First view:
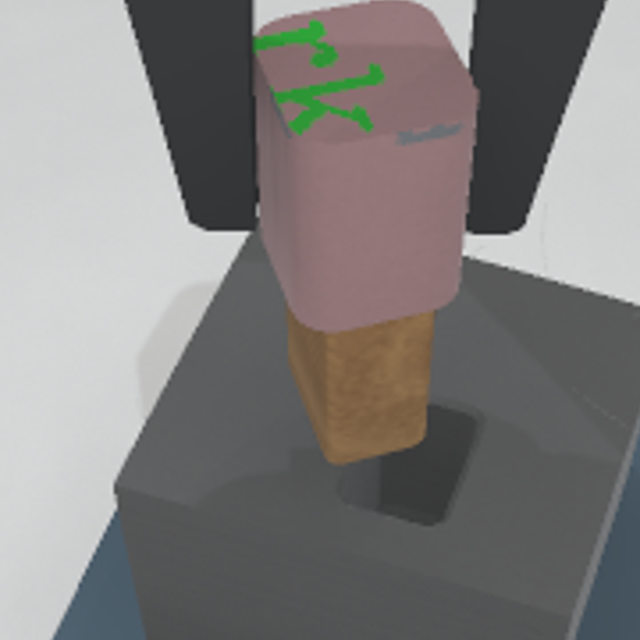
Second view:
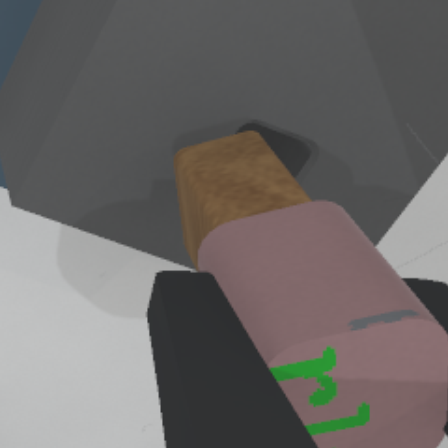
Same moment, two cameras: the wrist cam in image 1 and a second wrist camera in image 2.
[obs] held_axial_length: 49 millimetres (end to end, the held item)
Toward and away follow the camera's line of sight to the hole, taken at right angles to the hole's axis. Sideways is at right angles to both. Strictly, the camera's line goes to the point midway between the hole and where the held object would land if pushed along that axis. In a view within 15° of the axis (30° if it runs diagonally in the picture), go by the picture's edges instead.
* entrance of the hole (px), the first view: (412,454)
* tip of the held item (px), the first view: (355,401)
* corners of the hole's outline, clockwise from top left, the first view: (387,386), (483,414), (438,526), (338,497)
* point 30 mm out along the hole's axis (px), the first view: (425,279)
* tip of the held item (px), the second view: (220,191)
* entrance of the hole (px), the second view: (248,186)
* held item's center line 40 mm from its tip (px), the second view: (323,355)
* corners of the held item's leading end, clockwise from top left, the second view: (172,150), (256,128), (265,230), (185,249)
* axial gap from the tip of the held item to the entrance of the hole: 6.8 mm
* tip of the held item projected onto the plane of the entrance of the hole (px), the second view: (206,170)
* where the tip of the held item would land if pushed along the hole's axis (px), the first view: (354,437)
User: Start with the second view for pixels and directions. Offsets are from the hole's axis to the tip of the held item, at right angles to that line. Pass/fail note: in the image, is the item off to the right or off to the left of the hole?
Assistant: Off to the left
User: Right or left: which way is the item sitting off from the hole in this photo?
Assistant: left
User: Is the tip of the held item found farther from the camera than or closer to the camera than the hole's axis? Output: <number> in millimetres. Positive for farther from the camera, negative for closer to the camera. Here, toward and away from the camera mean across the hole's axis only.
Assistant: -6.1
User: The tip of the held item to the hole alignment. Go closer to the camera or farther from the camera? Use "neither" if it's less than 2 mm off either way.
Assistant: farther
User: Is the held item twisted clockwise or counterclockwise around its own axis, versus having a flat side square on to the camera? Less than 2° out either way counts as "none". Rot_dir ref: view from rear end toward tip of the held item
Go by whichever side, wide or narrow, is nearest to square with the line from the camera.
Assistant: clockwise
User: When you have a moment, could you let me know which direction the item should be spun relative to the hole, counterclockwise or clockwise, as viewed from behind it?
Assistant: Clockwise
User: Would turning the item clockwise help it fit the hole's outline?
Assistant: Yes.
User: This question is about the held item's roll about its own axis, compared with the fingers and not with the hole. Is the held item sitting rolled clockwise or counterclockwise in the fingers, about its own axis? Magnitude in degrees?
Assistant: counterclockwise, 18.6°
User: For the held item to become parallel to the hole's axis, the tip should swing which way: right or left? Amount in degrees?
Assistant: 0.0°
